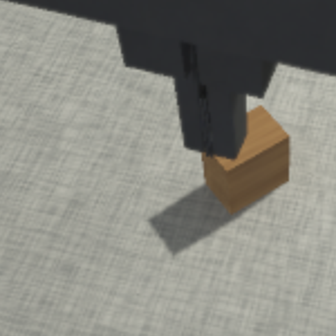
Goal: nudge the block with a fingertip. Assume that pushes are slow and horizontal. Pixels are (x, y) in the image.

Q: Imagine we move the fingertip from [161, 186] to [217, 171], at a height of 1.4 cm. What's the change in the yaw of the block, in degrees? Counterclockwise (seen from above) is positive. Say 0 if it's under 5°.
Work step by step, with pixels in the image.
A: In the image, it goes mostly right.
The center of mass is at [246, 160].
The push's line passes through the center of mass.
Pushing right, through the center of mass, slides it with almost no turn.
Answer: 0
